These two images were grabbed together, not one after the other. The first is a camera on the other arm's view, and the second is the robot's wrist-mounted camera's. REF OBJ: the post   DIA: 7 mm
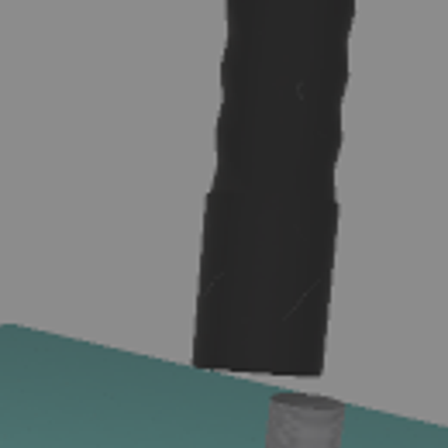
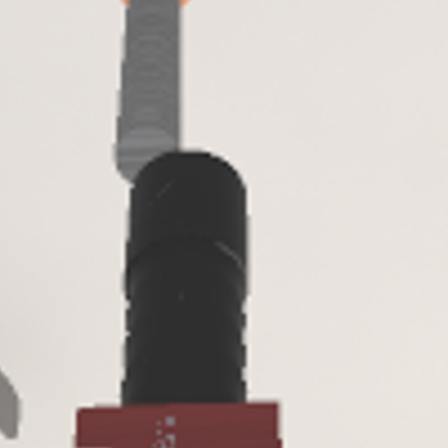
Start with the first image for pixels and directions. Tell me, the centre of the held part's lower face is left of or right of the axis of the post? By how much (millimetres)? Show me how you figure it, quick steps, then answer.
Leading end at (256,372), post at (308,401)
Gap along the axis ≈ 1.6 mm
Pushed straight on, it lands at (254,389)
Its miss has a component of 54.3 px left
Scale that way ≈ 10.71 px/mm
Offset = 54.3 / 10.71 = 5.1 mm
=> Left, 5.1 mm

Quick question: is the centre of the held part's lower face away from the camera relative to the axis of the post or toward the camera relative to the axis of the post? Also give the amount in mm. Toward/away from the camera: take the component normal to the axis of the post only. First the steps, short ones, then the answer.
The first image: leading end at (256,372), post at (308,401)
The second image: leading end at (188,197), post at (147,157)
Let g be the gap along the axis, d the offset away from the first image's camera, and s the offset to the right in the first image
s ≈ -5.1 mm
In the first image it looks 2.1 mm out along the axis: 0.98 g + 0.19 d = 2.1
In the second image it looks 4.0 mm out along the axis: 0.4 g + 0.9 d - 0.18 s = 4.0
Solving: g = 1.6 mm, d = 2.7 mm
=> Away, 2.7 mm

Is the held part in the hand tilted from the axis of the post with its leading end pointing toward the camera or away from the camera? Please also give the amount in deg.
Toward, 9°

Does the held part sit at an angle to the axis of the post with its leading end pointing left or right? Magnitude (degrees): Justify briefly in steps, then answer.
Leading end at (256,372)
20 mm back along its center line: (277,148)
If it were straight, that would be at (281,147)
The difference has a component of 5.0 px left
At about 11.12 px/mm, that's 5.0 / 11.12 = 0.4 mm
Its back end leans asin(0.4 / 20) = 1° that way, so its leading end points right
=> Right, 1°
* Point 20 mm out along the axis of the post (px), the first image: (336,174)
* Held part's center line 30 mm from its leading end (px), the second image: (183,381)
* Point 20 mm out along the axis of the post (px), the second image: (144,242)
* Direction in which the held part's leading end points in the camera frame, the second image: [0.02, -0.65, 0.76]
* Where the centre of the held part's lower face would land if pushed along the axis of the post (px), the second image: (188,191)
